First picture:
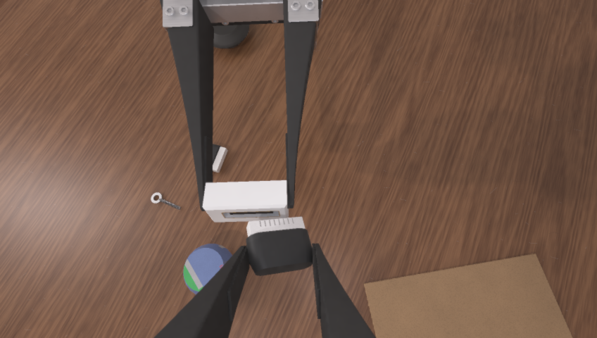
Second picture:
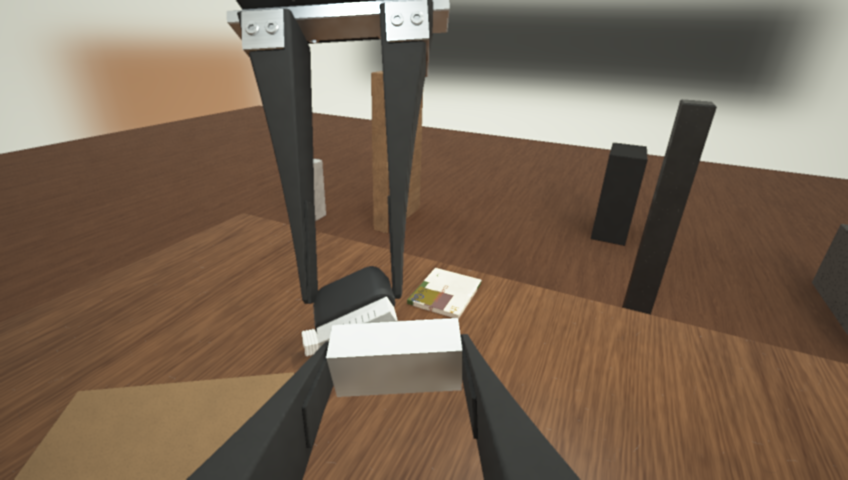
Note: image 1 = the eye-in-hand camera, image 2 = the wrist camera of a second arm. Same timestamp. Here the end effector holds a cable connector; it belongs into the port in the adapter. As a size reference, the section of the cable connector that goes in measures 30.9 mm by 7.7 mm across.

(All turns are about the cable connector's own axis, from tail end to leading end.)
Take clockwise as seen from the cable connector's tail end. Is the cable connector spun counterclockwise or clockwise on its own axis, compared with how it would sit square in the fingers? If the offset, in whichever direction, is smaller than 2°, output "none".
clockwise
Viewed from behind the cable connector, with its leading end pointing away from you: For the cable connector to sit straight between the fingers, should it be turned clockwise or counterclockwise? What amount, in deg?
counterclockwise, 17.6°
